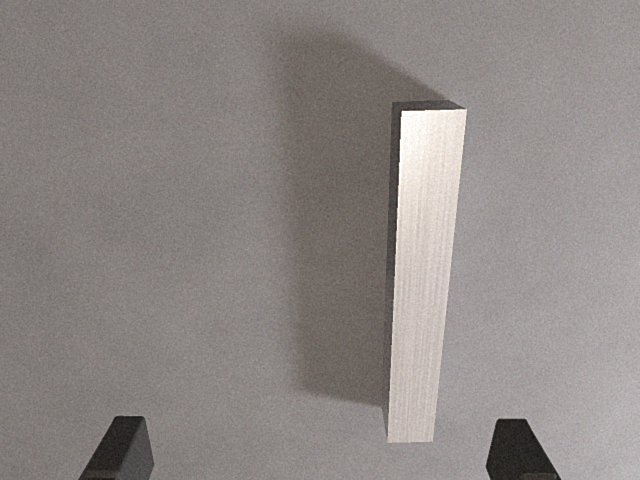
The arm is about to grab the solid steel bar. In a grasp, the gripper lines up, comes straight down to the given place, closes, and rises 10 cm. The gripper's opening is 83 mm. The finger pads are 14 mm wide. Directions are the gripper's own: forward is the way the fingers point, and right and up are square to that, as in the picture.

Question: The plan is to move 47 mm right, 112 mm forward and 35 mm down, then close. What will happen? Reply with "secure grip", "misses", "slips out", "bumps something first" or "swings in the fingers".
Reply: secure grip

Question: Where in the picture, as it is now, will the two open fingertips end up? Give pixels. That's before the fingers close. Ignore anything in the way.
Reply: (330, 308) and (495, 309)
